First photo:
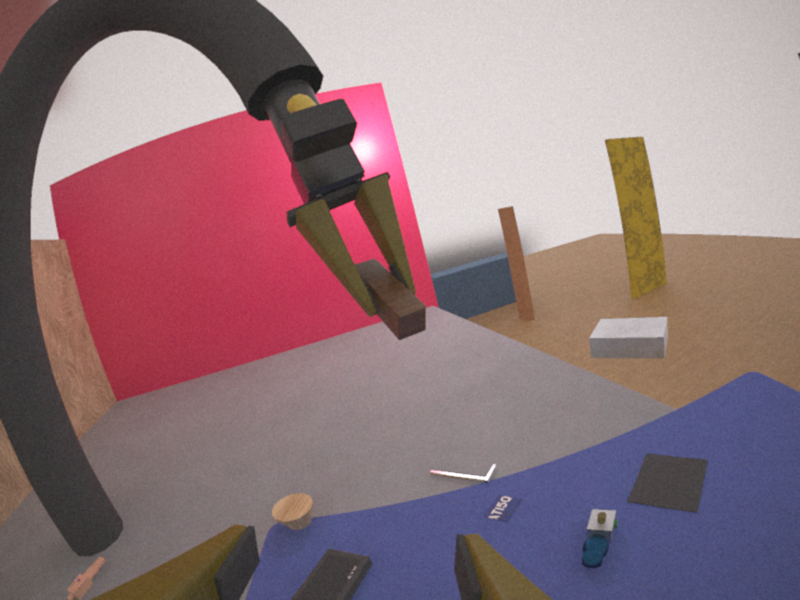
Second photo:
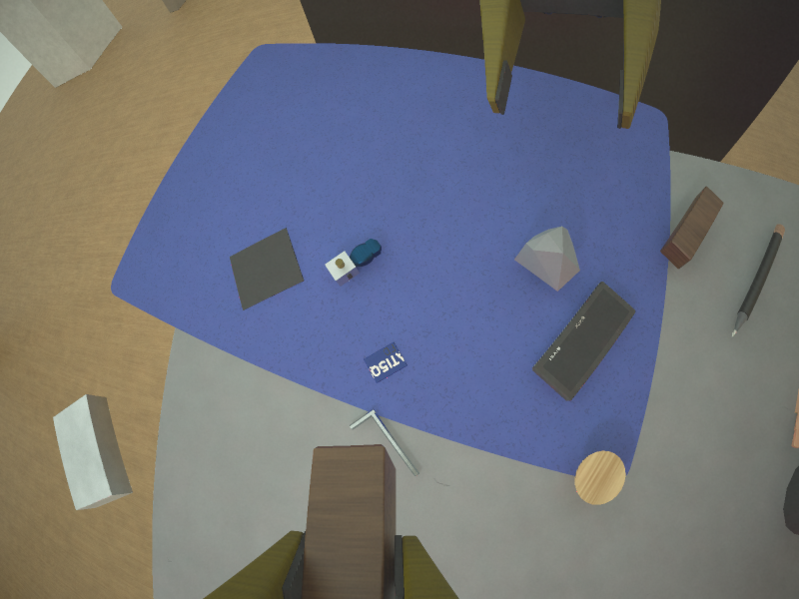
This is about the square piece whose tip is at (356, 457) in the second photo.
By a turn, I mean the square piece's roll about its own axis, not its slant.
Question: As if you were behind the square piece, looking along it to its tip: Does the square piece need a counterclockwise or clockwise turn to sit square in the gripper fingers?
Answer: Clockwise
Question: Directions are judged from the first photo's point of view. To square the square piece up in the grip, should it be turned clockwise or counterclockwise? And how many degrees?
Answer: 10° counterclockwise
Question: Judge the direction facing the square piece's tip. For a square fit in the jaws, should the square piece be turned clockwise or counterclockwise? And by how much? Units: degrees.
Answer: 10° counterclockwise
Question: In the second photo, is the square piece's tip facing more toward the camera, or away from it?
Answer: Away
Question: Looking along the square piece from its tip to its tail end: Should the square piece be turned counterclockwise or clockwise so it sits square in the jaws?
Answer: Counterclockwise
